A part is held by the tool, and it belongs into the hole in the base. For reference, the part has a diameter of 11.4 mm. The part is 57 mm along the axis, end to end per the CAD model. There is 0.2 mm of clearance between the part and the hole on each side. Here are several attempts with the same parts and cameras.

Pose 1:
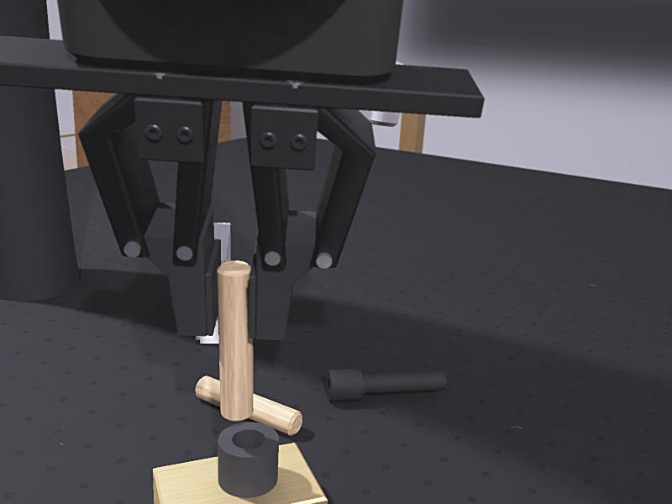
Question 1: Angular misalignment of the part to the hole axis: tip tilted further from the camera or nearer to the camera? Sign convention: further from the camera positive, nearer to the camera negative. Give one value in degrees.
3

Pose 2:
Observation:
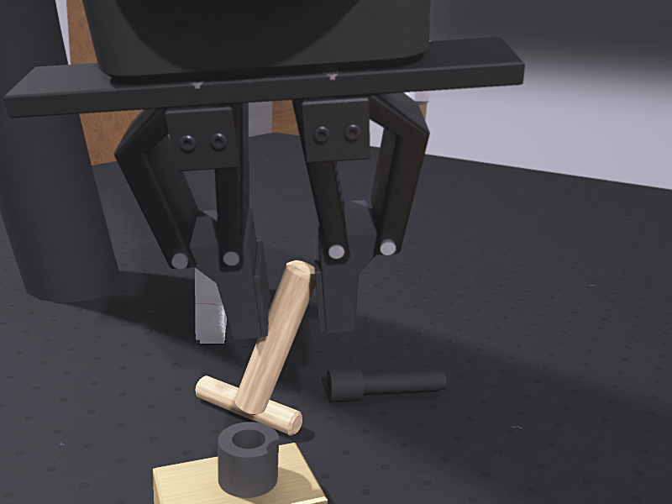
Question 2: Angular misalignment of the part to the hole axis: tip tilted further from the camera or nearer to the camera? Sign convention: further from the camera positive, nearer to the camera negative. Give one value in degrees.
4
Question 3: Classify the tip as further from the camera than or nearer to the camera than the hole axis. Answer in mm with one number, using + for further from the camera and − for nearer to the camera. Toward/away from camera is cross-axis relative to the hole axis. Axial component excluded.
0.0

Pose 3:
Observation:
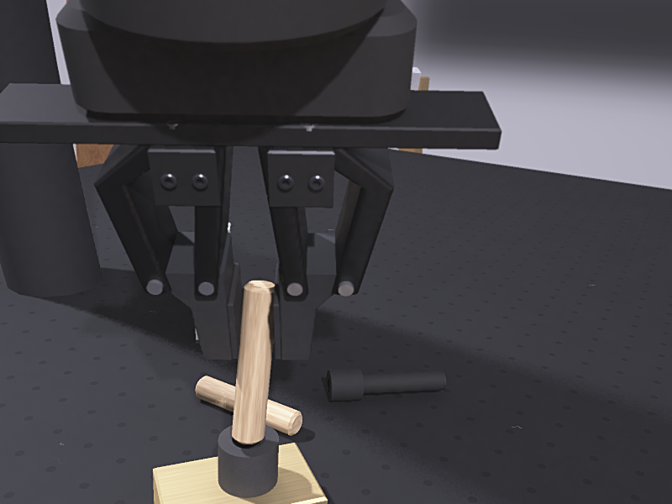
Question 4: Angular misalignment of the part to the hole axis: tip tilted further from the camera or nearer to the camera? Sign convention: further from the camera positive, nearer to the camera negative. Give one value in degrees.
-5
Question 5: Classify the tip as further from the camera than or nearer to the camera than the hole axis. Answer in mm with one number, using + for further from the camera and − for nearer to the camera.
-3.8

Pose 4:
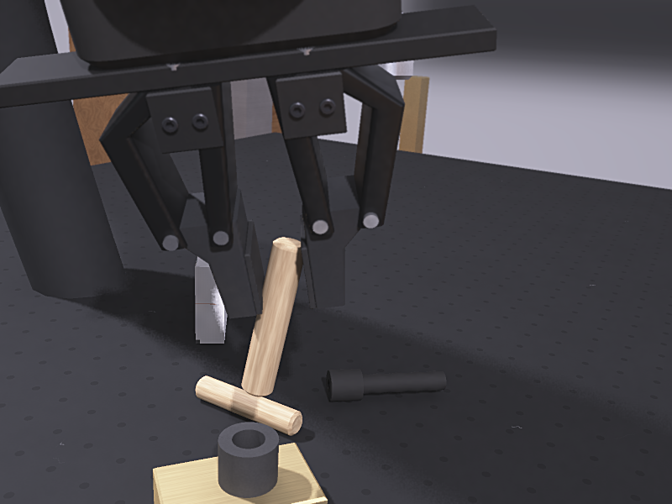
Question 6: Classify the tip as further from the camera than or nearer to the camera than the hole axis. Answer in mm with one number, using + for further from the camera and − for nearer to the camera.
3.8

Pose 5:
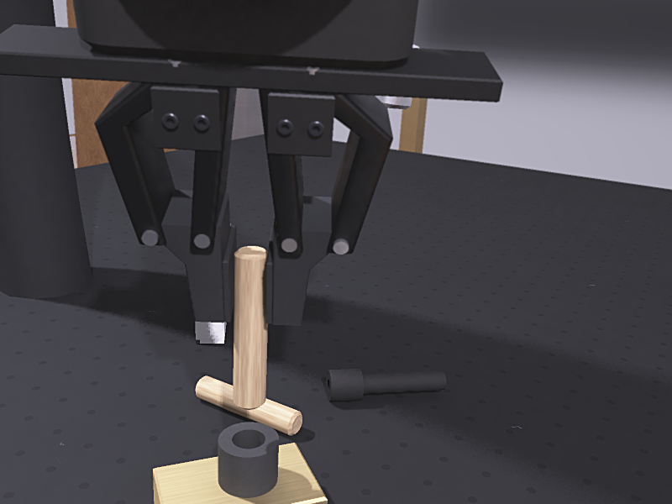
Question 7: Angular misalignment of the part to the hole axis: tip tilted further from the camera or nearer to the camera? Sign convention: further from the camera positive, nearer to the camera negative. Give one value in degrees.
0
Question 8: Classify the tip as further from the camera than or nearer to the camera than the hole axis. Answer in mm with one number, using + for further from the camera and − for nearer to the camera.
0.0

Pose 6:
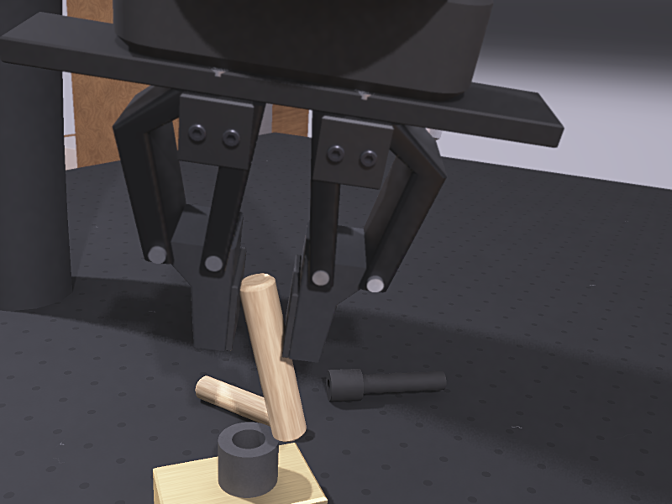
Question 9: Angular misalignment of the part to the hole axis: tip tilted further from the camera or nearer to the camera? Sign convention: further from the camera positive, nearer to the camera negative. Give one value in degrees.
2
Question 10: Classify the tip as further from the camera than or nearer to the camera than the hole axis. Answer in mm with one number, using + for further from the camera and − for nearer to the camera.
-15.5
